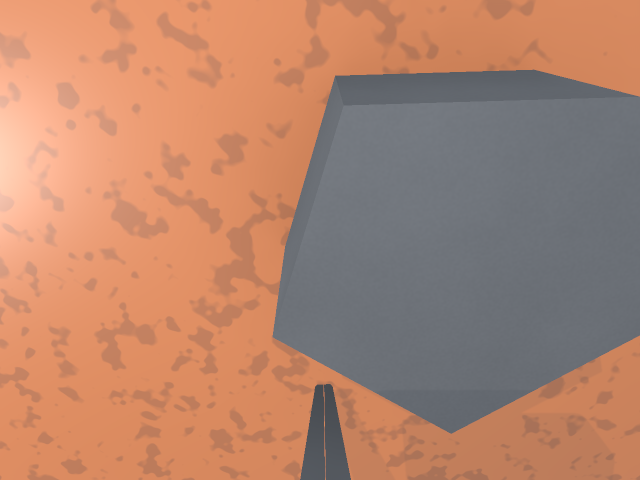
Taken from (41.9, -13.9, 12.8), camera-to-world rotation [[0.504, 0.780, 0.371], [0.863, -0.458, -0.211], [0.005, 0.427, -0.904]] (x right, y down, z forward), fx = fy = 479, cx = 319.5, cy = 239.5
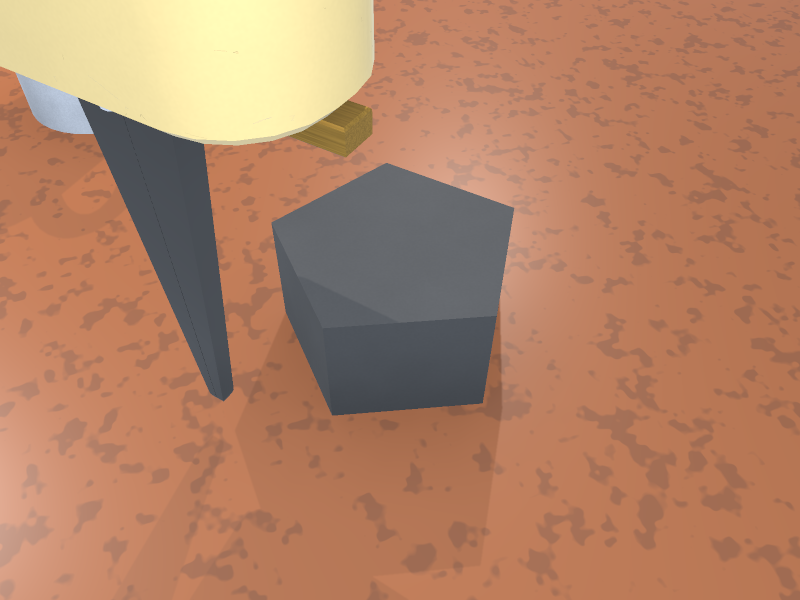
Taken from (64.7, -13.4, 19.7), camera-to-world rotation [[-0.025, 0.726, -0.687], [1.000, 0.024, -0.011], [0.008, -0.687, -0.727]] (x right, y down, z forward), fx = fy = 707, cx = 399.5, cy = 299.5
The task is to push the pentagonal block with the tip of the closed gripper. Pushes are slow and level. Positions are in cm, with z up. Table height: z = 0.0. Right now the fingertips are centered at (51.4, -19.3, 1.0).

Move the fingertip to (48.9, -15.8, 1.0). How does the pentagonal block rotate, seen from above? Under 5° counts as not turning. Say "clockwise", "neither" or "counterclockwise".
neither

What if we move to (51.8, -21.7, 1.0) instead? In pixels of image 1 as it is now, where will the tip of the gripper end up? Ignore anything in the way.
(265, 426)

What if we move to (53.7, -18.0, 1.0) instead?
(392, 421)
